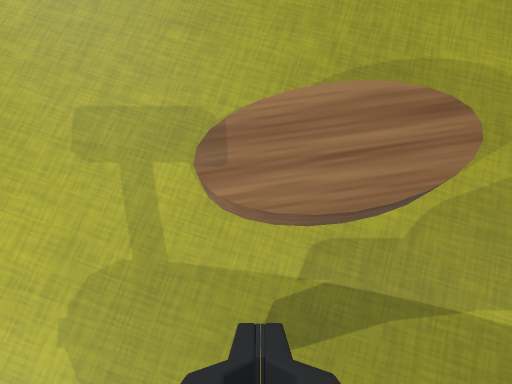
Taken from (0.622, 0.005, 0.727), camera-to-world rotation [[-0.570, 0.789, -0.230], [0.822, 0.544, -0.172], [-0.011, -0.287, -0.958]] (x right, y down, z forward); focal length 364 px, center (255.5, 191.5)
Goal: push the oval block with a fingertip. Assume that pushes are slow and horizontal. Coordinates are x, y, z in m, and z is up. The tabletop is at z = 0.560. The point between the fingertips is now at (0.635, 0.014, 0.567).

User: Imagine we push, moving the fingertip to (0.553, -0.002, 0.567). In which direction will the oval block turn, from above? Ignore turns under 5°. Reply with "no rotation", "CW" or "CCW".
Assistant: no rotation

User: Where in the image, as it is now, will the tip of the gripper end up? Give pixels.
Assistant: (331, 167)

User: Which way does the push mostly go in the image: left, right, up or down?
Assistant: up
